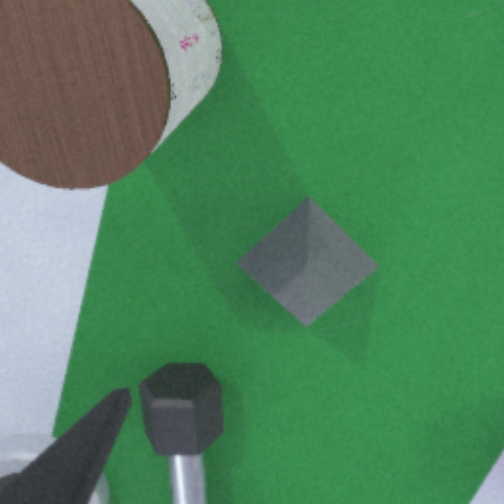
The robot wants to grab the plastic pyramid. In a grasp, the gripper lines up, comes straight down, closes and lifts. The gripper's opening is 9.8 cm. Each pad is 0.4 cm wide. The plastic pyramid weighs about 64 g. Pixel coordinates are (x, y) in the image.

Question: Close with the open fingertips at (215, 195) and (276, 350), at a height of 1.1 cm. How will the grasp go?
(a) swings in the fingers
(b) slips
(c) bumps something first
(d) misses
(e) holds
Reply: b
